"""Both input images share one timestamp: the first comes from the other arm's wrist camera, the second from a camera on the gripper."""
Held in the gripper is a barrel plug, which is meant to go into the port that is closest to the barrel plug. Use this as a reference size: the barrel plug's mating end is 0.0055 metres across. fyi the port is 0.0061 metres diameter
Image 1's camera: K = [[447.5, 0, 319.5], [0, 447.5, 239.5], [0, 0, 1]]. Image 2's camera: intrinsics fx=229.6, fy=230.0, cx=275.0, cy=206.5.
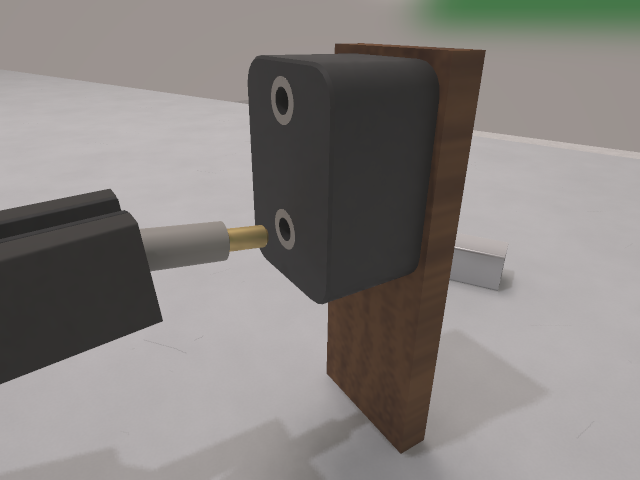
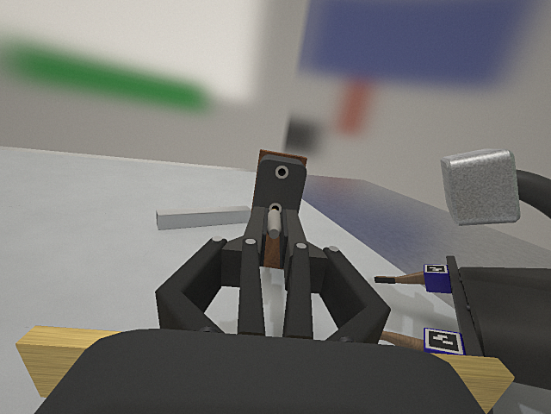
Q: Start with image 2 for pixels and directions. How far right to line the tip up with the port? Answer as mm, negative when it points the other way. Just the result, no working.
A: 1.1
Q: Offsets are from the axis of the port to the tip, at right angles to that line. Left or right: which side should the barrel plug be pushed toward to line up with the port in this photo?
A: right
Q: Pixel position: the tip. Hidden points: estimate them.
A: [274, 211]
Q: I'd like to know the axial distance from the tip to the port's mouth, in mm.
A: 4.9
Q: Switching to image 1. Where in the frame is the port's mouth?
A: [284, 229]
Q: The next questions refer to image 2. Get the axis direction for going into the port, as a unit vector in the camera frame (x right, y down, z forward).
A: [0.00, -0.33, 0.94]
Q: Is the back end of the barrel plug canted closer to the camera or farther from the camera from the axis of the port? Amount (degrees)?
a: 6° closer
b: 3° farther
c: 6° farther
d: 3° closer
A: a
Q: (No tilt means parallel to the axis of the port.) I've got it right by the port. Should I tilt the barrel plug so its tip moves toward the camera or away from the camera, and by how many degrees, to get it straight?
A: Tip toward the camera, 6°
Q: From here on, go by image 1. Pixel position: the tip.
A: [265, 235]
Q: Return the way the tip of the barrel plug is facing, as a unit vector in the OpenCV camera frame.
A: [0.84, -0.11, 0.52]
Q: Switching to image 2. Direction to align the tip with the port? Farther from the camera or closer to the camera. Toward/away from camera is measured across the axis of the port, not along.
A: Closer
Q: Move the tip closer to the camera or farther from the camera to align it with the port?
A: Closer
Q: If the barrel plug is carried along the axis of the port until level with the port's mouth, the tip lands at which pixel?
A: [274, 209]
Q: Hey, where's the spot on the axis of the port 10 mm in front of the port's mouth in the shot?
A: [275, 213]
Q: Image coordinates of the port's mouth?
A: [275, 208]
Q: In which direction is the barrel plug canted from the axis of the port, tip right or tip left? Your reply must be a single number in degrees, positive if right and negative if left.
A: 0
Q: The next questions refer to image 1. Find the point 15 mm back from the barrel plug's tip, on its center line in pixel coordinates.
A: [205, 242]
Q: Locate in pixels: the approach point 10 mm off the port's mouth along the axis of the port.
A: [247, 238]
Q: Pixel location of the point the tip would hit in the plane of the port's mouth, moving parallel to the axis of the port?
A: [283, 231]
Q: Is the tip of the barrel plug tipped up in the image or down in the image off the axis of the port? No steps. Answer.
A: Down
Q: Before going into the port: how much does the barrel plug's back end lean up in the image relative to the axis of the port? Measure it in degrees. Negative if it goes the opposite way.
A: 6
